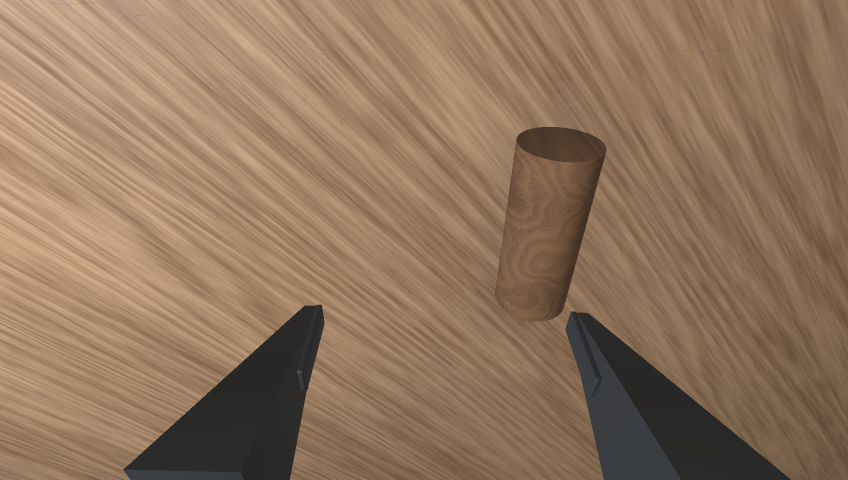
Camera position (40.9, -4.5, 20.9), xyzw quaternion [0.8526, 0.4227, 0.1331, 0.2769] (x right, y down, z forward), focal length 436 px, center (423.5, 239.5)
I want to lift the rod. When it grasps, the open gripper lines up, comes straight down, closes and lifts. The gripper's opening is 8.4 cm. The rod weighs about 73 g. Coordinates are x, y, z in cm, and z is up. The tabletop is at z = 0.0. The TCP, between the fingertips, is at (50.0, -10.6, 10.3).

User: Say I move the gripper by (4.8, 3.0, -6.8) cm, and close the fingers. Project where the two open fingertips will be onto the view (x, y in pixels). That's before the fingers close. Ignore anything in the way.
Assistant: (463, 244) and (631, 249)

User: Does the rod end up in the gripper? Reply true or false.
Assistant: false

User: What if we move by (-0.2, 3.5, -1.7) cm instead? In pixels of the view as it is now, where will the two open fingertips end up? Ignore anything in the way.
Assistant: (401, 229) and (644, 236)

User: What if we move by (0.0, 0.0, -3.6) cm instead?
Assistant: (340, 250) and (544, 255)

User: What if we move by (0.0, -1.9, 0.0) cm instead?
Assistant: (285, 336) and (518, 342)

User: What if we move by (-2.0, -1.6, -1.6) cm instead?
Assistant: (261, 271) and (491, 277)

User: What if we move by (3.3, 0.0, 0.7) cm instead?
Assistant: (383, 378) and (613, 383)

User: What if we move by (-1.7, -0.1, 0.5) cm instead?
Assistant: (281, 295) and (545, 302)

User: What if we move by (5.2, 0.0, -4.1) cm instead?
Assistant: (418, 313) and (594, 318)

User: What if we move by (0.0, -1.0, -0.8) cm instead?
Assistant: (309, 309) and (538, 315)
